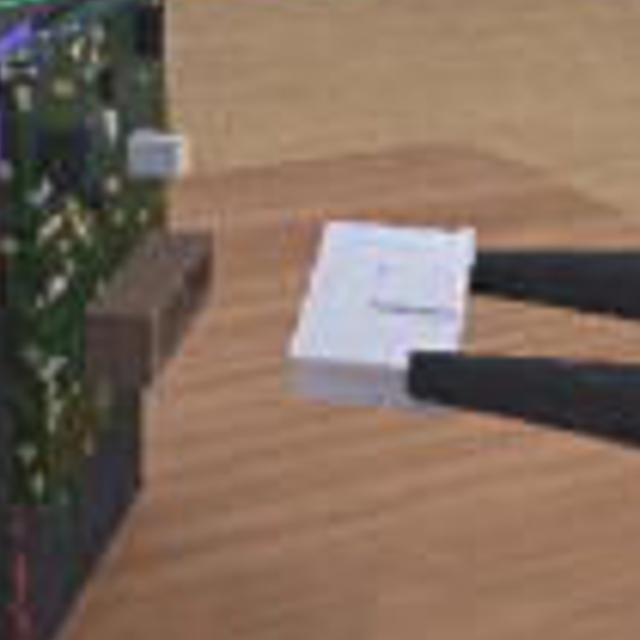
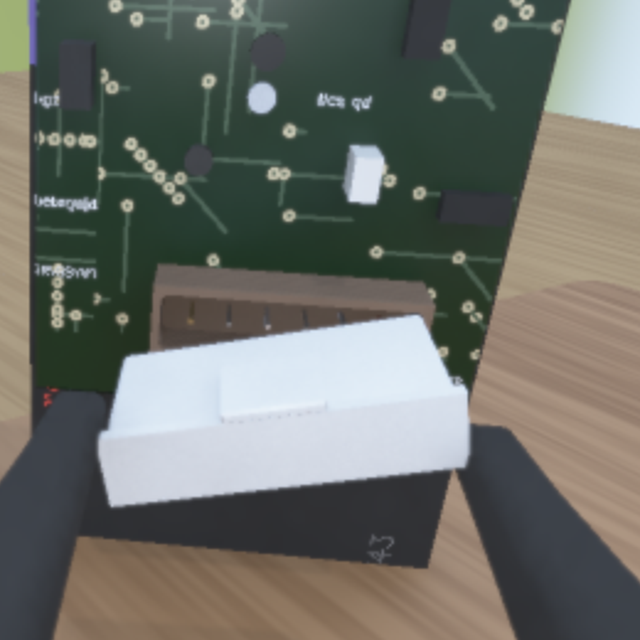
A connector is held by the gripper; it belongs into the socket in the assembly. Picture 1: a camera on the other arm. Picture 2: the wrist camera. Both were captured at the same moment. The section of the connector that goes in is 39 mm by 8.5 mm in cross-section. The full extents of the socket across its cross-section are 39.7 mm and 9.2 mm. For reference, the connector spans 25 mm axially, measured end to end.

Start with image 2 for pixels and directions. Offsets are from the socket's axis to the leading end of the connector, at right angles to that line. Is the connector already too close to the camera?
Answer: Yes
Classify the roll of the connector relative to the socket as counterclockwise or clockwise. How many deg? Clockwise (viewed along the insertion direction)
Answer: counterclockwise, 13.6 degrees
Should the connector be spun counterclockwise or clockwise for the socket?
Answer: Clockwise
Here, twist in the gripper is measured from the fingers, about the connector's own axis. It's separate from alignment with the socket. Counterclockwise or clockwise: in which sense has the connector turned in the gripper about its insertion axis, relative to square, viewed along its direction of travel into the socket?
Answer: Counterclockwise
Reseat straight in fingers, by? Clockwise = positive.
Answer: +13.6°
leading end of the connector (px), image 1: x=308, y=305
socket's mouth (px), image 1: x=184, y=305
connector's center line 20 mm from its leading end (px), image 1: x=432, y=317
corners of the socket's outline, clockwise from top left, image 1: x=210, y=241, x=210, y=291, x=154, y=378, x=154, y=322
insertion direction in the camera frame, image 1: [-0.94, -0.12, 0.32]
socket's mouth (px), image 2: x=287, y=332
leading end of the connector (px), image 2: x=271, y=365
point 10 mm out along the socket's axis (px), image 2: x=291, y=358
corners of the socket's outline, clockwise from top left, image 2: x=161, y=294, x=425, y=313, x=413, y=369, x=157, y=350
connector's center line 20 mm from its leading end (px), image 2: x=277, y=434
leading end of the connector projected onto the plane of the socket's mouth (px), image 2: x=266, y=308
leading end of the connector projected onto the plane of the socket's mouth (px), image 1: x=179, y=293
